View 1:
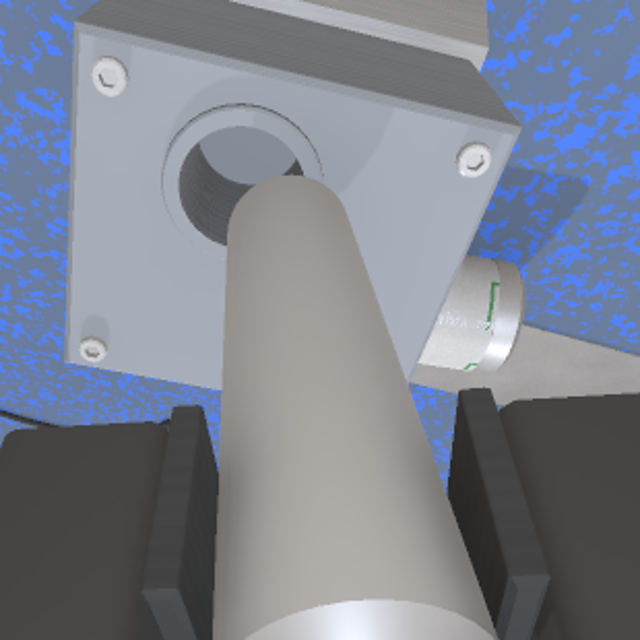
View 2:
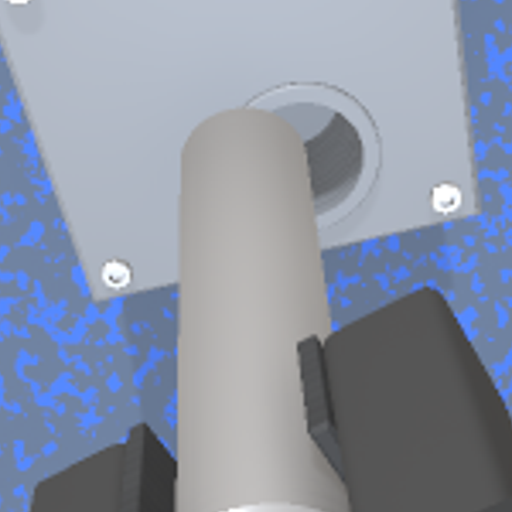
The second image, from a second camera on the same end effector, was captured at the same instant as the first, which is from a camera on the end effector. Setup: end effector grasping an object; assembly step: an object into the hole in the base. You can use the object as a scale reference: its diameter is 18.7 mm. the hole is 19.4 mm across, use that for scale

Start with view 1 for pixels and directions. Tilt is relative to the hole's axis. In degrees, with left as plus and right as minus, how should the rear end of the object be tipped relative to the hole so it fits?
+3°

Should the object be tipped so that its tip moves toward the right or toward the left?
Its tip should move toward the right.

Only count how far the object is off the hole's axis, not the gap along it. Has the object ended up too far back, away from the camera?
Yes

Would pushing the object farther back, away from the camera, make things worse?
Yes

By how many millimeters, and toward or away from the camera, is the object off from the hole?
5.1 mm away from the camera.

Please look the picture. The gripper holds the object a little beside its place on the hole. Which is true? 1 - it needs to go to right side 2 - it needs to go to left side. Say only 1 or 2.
2

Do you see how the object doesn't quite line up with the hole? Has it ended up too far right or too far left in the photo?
It's ended up too far right.

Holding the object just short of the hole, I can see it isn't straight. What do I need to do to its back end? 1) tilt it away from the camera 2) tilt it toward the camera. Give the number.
1

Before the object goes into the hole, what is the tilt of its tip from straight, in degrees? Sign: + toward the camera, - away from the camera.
-4°
